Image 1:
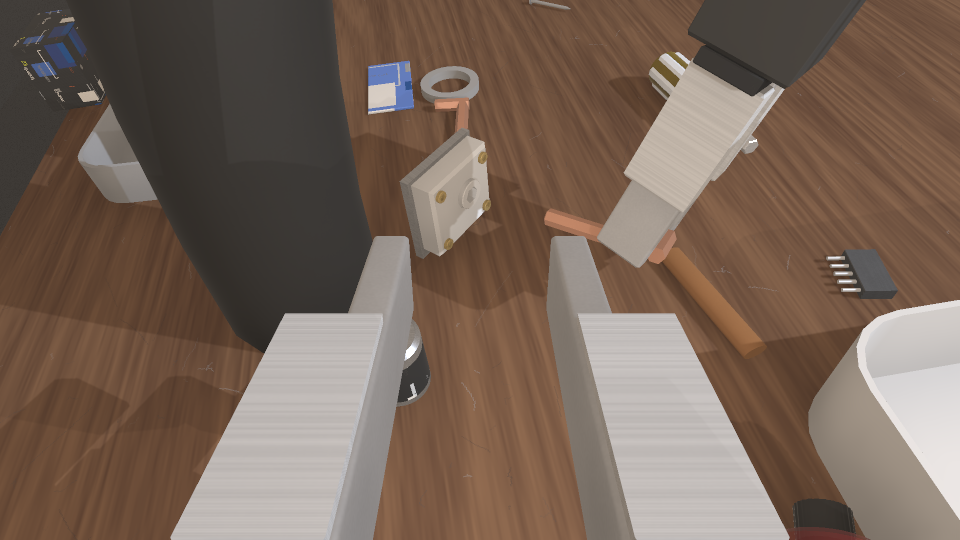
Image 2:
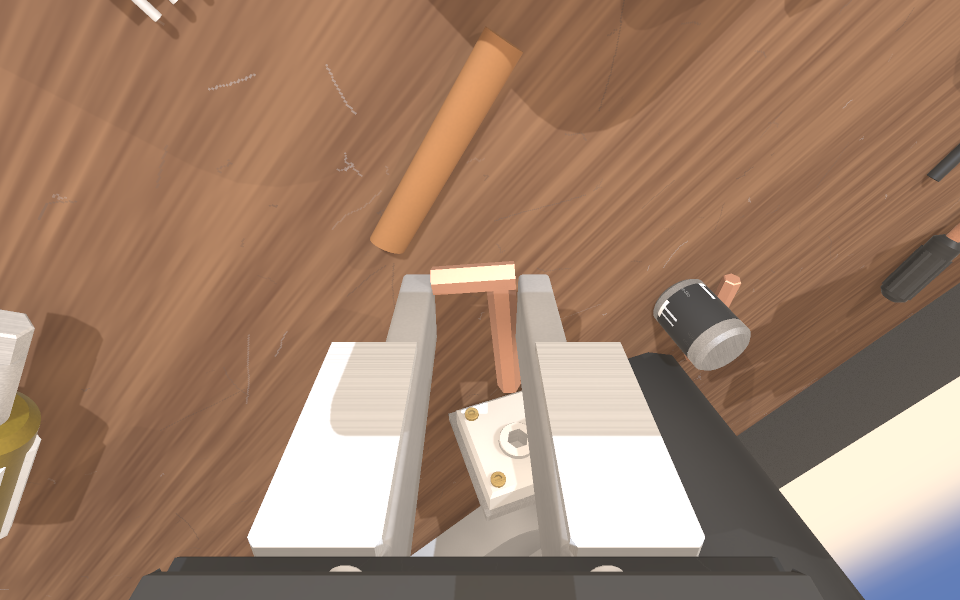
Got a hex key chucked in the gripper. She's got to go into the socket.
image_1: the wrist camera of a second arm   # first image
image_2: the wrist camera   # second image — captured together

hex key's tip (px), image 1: (546, 216)
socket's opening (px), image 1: (472, 194)
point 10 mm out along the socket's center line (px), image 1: (488, 201)
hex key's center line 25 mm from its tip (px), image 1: (595, 231)
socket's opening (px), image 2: (517, 438)
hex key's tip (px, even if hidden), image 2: (509, 385)
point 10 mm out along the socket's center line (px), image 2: (519, 425)
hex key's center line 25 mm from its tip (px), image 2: (505, 342)
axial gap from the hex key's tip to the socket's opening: 40.7 mm
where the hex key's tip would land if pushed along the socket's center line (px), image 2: (504, 441)
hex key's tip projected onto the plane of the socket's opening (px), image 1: (478, 188)
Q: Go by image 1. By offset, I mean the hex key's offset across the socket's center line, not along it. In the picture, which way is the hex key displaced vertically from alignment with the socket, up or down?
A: Up
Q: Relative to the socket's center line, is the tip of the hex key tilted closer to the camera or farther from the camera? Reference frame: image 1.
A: closer
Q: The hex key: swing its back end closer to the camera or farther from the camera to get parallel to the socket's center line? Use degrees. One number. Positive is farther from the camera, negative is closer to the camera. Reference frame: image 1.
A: -4.1
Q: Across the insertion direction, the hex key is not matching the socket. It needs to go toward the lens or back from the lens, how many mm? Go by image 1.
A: Toward the lens, 4.2 mm.
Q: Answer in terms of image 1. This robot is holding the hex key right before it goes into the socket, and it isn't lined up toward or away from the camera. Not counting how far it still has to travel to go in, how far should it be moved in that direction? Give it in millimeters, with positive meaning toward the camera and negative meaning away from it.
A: +4.2 mm
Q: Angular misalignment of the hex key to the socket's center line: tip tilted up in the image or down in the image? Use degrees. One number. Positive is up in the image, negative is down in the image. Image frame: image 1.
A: -3.9
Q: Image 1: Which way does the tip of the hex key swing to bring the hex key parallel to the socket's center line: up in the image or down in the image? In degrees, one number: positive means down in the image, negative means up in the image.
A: -3.9
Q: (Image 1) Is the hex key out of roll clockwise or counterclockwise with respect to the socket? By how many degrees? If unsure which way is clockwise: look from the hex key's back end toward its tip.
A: 19.7° clockwise
